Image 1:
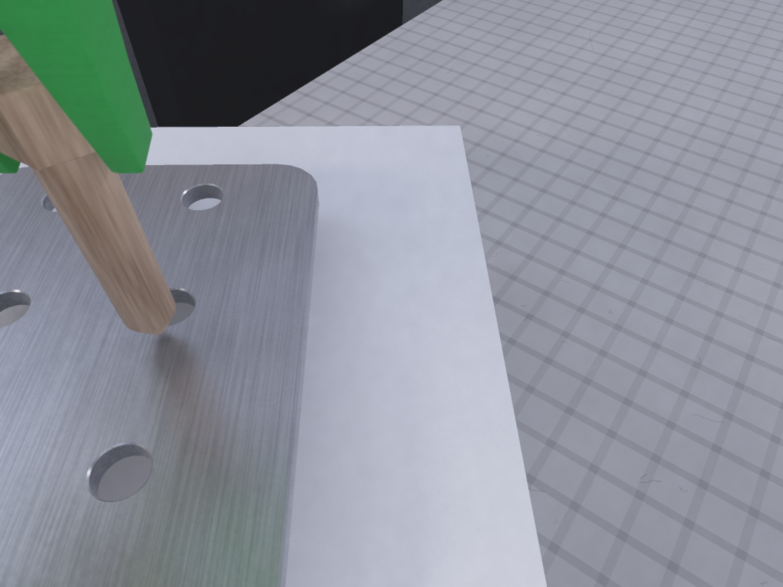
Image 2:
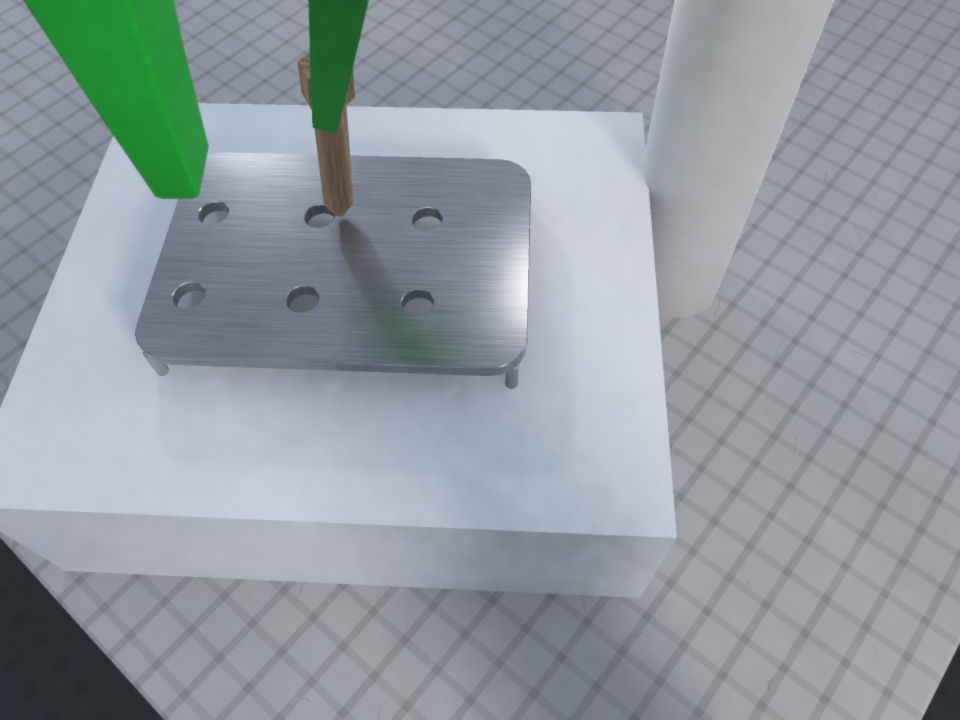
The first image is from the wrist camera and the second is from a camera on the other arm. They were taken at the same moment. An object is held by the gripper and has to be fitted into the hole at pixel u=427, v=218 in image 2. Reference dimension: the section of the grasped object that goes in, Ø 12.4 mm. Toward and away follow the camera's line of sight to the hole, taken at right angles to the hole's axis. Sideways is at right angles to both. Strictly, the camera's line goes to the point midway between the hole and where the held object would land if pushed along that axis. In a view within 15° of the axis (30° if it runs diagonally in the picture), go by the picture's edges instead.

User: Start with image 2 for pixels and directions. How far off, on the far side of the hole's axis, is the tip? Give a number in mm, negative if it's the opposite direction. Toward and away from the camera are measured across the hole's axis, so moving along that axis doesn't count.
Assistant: 8.9
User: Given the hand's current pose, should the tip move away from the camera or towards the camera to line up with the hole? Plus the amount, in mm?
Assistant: 8.9 mm towards
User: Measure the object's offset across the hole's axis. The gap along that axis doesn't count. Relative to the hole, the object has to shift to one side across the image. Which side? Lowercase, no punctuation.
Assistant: right
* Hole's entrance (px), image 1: (120, 470)
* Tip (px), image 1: (157, 327)
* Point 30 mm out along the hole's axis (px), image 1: (61, 394)
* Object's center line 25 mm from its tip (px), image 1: (124, 264)
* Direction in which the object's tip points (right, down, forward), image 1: [-0.04, 0.59, 0.81]
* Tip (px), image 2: (339, 212)
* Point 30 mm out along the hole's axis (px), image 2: (421, 166)
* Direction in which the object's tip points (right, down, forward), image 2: [-0.08, 0.54, 0.84]
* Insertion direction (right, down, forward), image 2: [0.02, 0.52, 0.86]
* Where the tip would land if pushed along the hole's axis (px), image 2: (340, 216)
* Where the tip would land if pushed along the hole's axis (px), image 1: (160, 333)
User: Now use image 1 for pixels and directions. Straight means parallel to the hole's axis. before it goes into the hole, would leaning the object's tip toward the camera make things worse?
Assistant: no
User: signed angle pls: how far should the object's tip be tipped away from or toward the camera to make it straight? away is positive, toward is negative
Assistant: -6°
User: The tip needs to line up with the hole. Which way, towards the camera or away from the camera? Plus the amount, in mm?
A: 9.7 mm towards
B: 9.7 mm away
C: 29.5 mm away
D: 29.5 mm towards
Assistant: D
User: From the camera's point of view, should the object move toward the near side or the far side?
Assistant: Toward the near side.
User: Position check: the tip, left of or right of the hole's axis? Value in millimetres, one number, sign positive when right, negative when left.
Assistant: 21.6
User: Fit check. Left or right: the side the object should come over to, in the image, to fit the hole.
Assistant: Left
